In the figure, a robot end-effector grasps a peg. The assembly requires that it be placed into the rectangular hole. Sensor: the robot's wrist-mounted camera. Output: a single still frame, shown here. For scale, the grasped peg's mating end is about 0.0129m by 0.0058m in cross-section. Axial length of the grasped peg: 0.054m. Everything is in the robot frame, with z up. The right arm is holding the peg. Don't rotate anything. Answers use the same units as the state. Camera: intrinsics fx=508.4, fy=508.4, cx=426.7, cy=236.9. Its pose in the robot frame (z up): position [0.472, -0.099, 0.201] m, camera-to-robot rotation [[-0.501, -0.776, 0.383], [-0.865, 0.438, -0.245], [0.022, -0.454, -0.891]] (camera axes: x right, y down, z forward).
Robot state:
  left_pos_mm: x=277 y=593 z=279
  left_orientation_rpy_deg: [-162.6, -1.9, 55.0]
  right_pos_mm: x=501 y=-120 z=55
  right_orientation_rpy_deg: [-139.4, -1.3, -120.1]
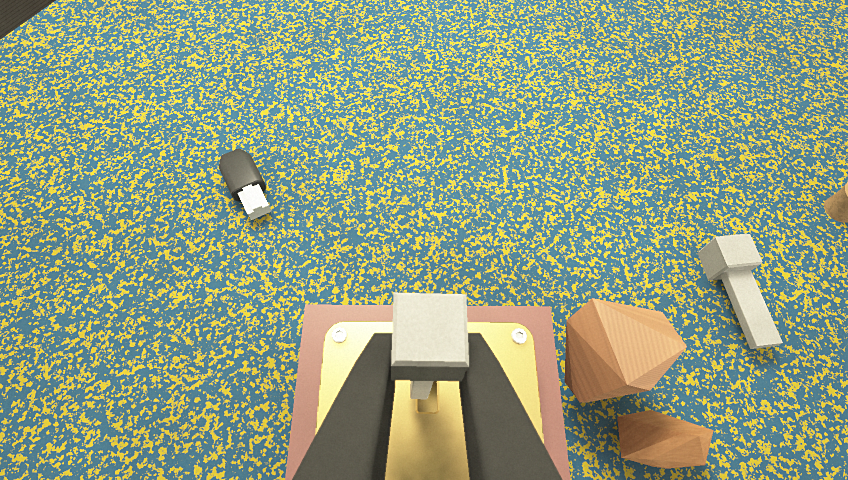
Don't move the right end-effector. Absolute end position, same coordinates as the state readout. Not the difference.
x=501 y=-120 z=55

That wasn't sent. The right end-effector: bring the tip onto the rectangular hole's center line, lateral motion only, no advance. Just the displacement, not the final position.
x=-4 y=-1 z=0
